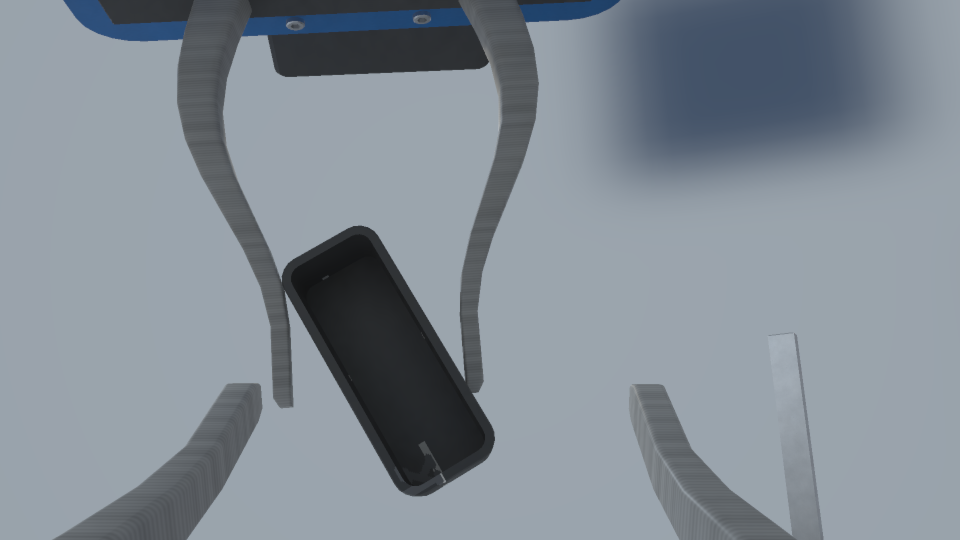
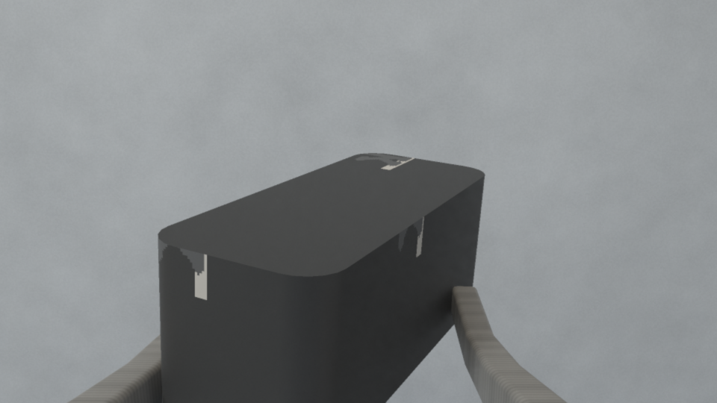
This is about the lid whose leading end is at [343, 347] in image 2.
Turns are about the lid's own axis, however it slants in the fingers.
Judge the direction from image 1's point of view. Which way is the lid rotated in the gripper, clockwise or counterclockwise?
counterclockwise
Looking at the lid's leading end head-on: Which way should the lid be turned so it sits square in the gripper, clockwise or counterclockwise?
clockwise
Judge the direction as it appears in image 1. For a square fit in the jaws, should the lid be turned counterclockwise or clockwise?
clockwise
